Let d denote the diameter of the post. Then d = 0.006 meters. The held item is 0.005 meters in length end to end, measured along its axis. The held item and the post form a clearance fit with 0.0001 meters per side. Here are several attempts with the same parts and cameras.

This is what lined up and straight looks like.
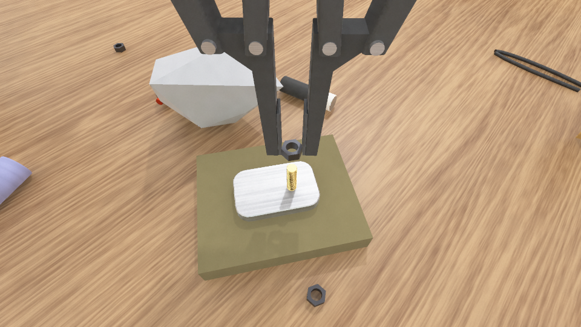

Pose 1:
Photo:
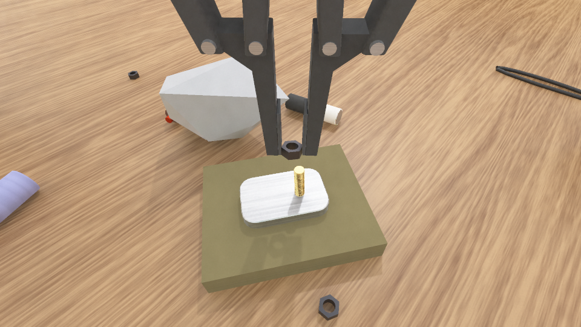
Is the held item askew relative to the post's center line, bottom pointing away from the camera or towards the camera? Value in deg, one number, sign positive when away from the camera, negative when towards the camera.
-8
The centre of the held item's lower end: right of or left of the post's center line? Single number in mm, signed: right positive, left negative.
-3.6
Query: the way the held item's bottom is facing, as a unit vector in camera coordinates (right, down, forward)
[-0.02, 0.78, 0.63]

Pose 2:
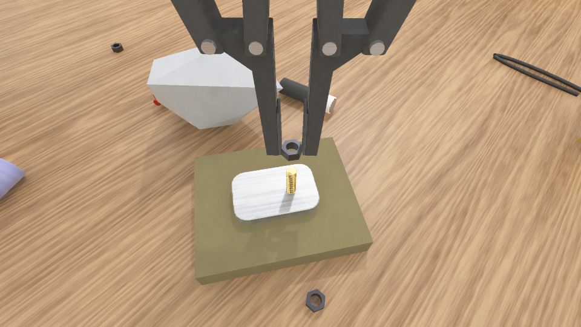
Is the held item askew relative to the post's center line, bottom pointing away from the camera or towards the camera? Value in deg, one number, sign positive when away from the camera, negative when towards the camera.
-1
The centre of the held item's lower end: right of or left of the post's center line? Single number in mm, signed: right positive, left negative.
-0.1
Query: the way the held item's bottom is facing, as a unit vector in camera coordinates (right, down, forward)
[-0.03, 0.60, 0.80]

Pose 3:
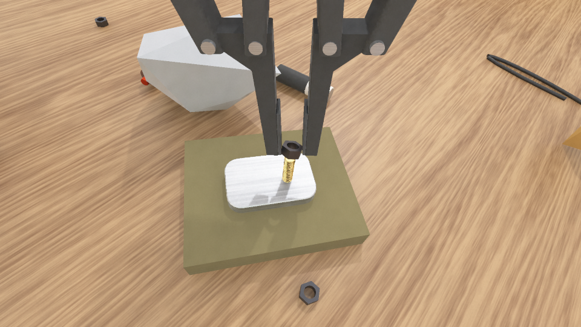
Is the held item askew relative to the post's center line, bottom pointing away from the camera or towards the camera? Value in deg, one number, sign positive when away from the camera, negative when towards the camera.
-21
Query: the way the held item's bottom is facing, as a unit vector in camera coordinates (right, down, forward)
[-0.22, 0.80, 0.55]

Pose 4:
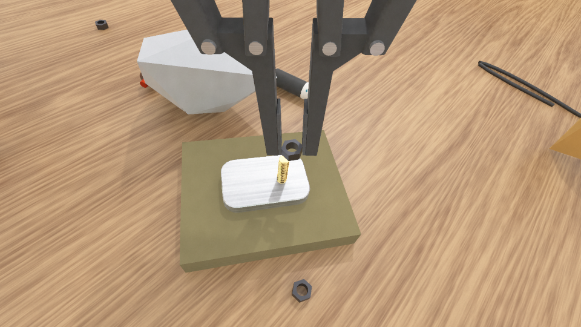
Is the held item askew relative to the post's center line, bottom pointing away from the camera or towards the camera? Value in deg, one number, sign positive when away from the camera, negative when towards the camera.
+1
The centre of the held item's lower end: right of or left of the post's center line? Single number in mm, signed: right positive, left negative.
+3.5
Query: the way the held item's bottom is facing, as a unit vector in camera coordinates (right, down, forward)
[0.00, 0.59, 0.81]

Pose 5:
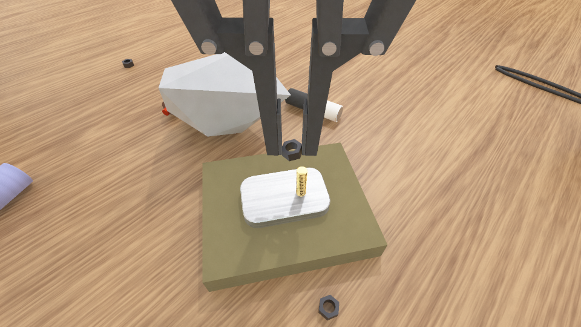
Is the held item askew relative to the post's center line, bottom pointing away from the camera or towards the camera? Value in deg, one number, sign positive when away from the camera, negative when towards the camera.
+2
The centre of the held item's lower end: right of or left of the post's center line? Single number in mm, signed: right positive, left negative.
-5.1
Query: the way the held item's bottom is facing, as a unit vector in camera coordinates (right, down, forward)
[0.15, 0.63, 0.76]

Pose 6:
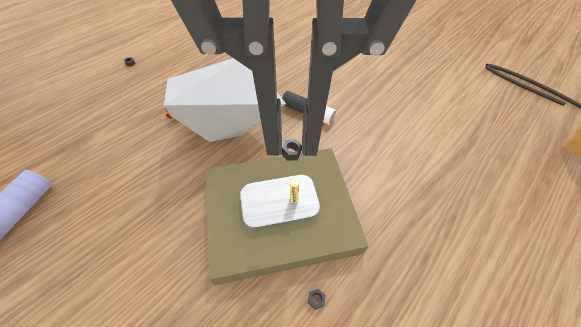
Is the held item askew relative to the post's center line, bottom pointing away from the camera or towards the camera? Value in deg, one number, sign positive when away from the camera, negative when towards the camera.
-1
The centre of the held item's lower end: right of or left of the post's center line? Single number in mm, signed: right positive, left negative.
-2.4
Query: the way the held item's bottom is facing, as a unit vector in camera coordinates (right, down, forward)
[-0.20, 0.58, 0.79]

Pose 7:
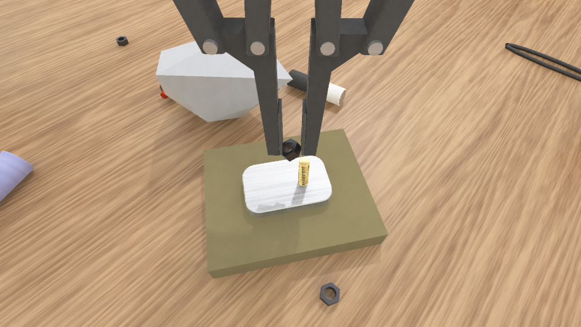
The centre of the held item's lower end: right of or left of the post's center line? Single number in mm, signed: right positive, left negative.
-6.2
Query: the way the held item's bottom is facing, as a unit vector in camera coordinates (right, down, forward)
[0.51, 0.51, 0.69]
